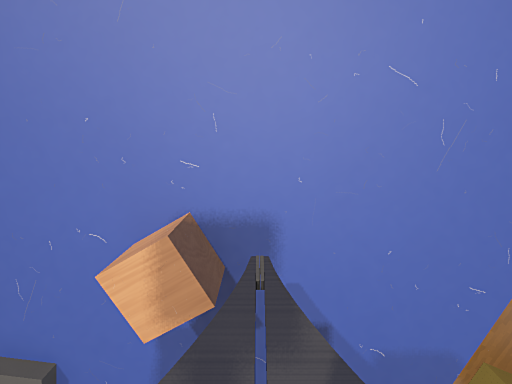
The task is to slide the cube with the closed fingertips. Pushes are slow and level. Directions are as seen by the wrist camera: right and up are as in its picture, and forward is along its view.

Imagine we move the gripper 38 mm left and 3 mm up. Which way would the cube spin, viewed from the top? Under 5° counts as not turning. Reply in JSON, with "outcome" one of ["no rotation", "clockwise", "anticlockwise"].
{"outcome": "anticlockwise"}
